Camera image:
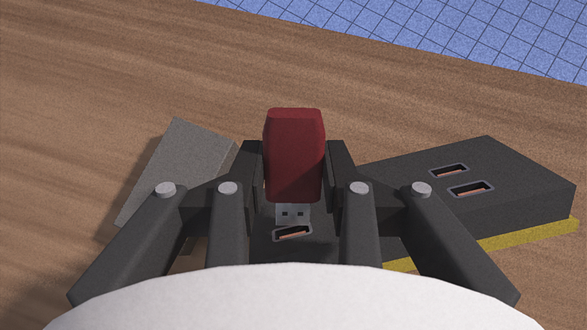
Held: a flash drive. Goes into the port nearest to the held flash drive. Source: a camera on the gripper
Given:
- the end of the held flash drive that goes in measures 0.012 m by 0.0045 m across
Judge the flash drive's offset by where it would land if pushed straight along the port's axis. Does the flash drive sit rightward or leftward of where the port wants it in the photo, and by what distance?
Rightward, 1.2 mm

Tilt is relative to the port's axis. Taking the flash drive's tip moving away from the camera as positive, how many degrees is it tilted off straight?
7°

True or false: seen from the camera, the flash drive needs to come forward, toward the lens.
True

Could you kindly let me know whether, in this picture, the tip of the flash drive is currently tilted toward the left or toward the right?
The tip is tilted toward the left.

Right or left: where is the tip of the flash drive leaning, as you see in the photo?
left

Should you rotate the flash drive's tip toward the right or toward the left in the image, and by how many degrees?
Toward the right, 12°

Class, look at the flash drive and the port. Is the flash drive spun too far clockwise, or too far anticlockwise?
clockwise

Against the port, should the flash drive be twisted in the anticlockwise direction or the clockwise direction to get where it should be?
anticlockwise

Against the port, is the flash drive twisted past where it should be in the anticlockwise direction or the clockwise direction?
clockwise
